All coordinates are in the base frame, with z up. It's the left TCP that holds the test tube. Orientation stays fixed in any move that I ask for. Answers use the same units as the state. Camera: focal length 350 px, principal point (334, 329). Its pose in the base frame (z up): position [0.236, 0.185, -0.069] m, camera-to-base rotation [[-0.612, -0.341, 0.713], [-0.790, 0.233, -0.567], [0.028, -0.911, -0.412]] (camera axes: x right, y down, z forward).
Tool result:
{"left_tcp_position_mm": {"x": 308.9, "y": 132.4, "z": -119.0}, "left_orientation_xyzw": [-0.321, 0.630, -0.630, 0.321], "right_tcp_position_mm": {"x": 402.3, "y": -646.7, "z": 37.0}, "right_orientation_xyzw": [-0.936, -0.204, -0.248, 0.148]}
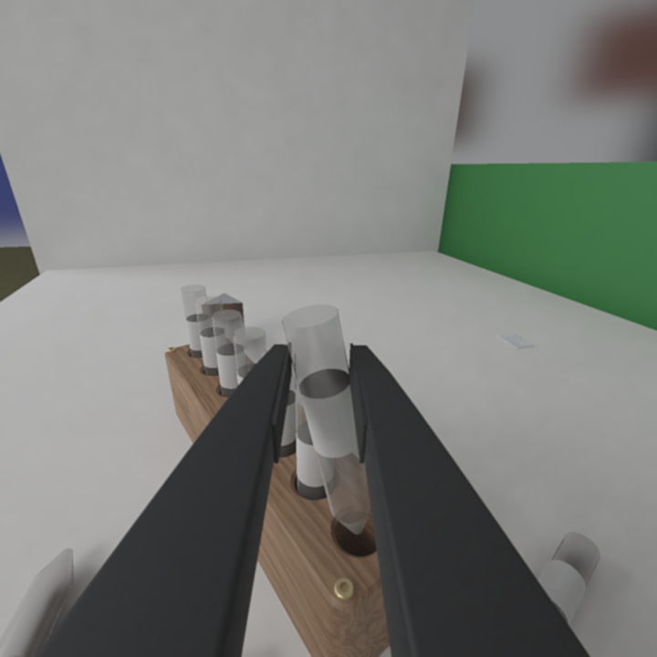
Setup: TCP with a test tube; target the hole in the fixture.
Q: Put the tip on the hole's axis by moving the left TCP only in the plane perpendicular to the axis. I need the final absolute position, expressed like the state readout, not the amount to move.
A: {"x": 309.2, "y": 131.1, "z": -119.0}
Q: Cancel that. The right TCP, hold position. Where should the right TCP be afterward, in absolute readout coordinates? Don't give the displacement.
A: {"x": 402.3, "y": -646.7, "z": 37.0}
